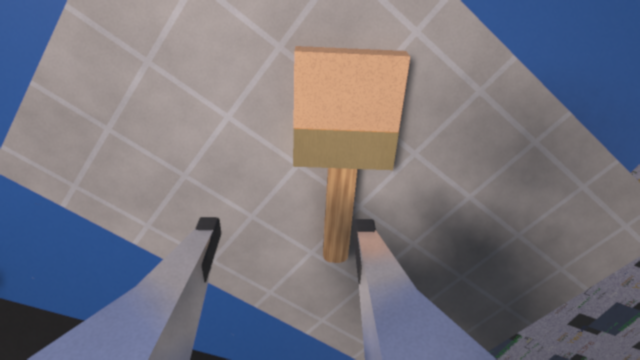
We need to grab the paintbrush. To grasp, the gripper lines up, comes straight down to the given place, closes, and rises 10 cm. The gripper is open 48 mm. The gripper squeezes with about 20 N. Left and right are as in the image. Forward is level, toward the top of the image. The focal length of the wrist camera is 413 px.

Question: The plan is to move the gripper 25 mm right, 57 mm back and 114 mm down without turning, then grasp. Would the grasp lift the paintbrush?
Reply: Yes.
